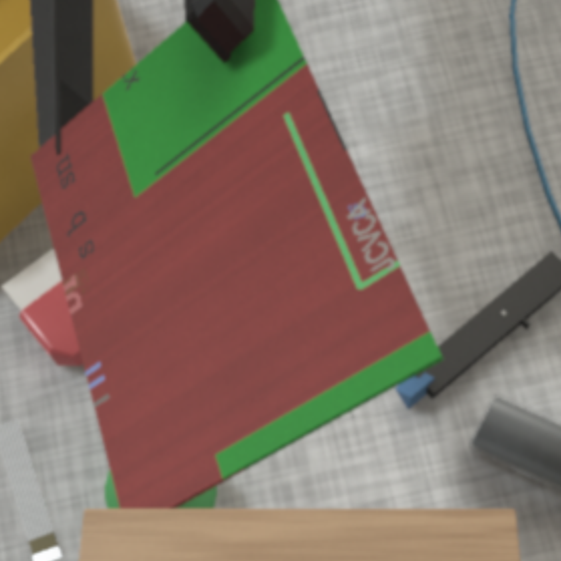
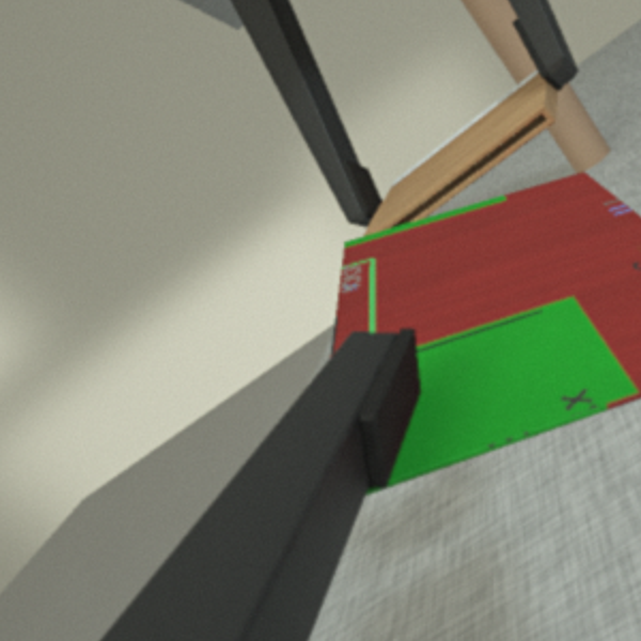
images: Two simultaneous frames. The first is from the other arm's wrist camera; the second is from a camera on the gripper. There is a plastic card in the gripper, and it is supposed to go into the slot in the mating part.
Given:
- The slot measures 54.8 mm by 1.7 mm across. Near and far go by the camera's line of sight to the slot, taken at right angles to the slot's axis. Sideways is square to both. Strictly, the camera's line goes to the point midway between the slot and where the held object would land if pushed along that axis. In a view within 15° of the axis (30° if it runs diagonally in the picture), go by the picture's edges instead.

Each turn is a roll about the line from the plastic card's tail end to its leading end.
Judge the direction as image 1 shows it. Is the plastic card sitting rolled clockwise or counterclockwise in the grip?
clockwise
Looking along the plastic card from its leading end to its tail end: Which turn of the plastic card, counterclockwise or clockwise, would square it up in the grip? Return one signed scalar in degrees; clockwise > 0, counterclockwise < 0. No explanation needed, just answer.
-14
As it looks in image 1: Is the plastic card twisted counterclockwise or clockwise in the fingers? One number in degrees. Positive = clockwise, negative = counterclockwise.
14
